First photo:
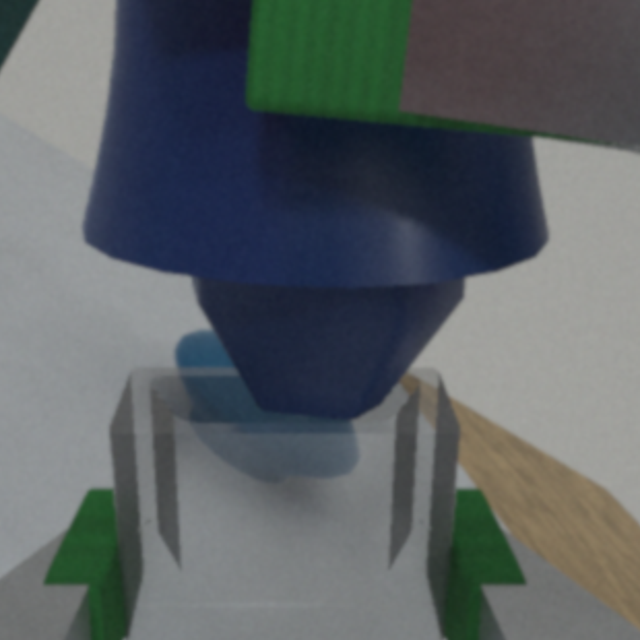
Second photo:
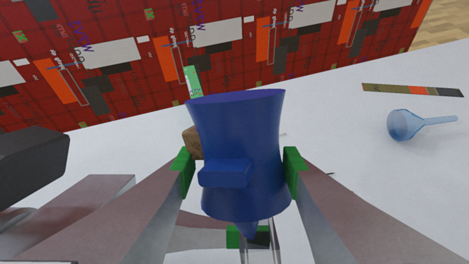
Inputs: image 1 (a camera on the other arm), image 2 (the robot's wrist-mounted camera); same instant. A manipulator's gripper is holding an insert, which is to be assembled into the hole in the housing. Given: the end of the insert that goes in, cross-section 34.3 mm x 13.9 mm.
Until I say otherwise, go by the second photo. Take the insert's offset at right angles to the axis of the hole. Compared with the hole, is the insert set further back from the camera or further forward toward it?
Further forward
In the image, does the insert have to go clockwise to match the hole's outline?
No.
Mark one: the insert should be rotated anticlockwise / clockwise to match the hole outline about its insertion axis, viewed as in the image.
anticlockwise
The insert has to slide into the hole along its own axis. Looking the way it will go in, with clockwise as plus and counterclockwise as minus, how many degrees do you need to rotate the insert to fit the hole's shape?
-14°
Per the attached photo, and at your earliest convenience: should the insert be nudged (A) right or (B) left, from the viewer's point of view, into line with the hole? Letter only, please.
A
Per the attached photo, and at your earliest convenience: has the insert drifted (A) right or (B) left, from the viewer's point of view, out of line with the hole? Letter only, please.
B
